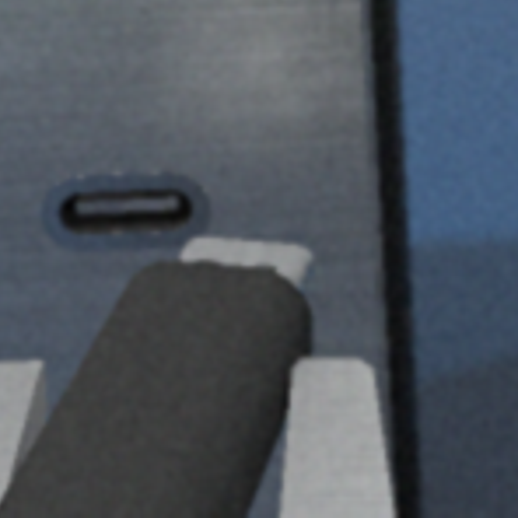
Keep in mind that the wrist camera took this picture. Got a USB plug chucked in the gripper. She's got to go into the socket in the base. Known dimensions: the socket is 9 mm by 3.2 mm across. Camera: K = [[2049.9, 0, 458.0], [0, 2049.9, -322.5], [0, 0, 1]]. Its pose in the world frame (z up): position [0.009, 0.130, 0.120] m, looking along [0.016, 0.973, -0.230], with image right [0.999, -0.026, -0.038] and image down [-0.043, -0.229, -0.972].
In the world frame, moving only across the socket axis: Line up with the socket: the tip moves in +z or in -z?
-z
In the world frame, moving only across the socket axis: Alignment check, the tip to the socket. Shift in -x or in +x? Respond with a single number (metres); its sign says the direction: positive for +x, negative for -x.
-0.0090
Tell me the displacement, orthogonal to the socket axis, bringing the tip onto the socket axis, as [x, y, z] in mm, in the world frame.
[-9.0, 0.0, -1.2]
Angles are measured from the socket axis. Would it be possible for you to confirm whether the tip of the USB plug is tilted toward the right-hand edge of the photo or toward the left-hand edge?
It is tilted toward the right-hand edge.
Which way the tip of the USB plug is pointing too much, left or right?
It points too much to the right.
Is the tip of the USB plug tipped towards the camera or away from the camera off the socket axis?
Towards
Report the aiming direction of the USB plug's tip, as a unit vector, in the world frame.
[0.18, 0.98, 0.01]
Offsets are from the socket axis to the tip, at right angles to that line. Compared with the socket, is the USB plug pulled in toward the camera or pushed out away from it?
Pulled in
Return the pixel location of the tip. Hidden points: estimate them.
[250, 257]
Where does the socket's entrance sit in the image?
[125, 211]
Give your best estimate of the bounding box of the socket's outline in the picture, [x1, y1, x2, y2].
[58, 187, 192, 234]
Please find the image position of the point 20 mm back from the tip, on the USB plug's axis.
[154, 451]
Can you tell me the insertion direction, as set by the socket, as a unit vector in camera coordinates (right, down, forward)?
[-0.03, -0.23, 0.97]
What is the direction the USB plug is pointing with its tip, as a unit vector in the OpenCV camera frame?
[0.16, -0.24, 0.96]
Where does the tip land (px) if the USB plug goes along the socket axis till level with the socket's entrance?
[260, 188]
